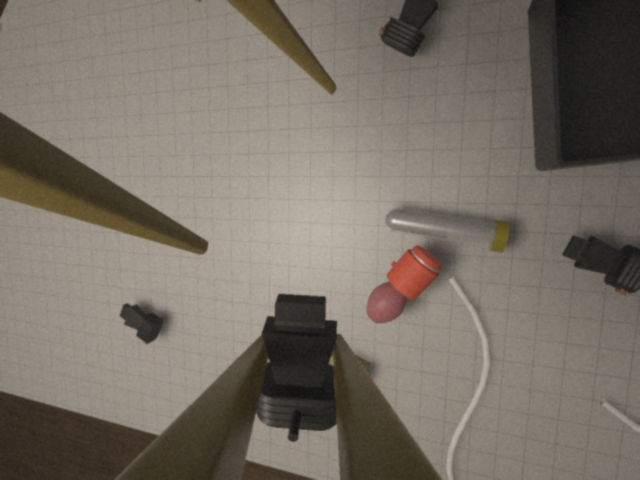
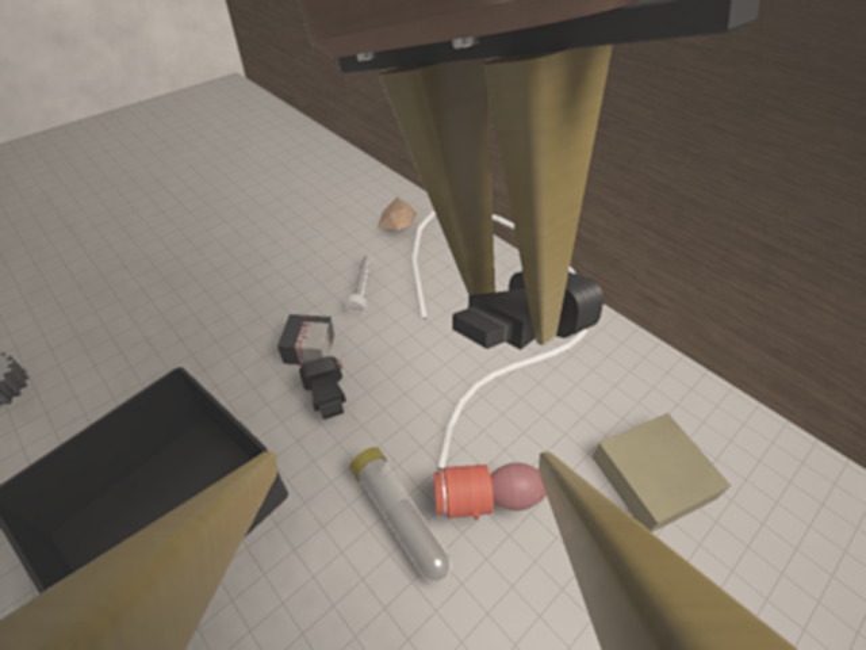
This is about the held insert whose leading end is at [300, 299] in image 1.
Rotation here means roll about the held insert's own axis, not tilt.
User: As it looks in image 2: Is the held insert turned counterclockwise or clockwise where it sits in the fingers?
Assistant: clockwise
